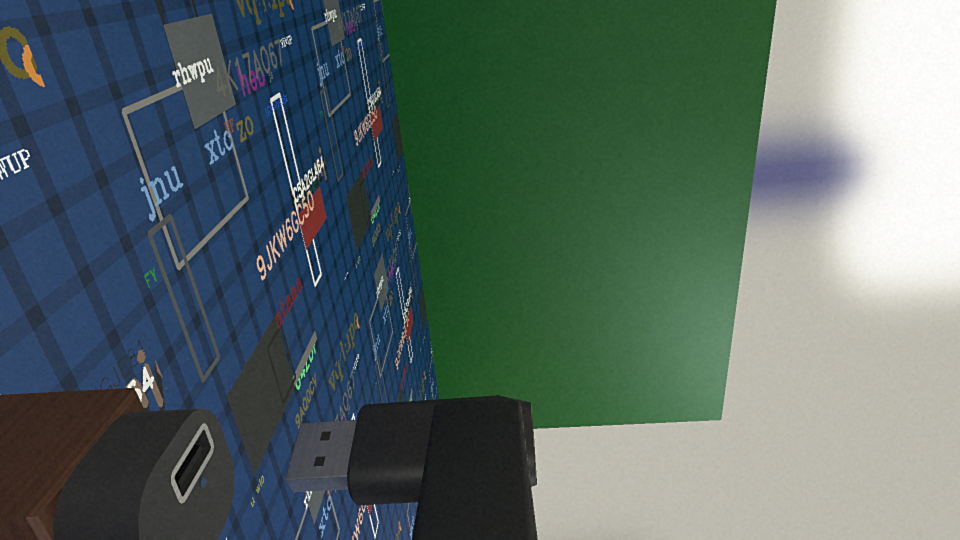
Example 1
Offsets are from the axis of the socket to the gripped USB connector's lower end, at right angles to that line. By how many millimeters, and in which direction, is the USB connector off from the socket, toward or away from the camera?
1.0 mm toward the camera
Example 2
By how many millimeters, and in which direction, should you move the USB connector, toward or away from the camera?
1.0 mm away from the camera
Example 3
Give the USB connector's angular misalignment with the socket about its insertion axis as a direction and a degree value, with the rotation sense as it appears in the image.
anticlockwise 14 deg
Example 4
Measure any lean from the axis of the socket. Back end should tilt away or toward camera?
away
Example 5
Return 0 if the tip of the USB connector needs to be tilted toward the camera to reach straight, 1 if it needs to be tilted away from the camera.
0
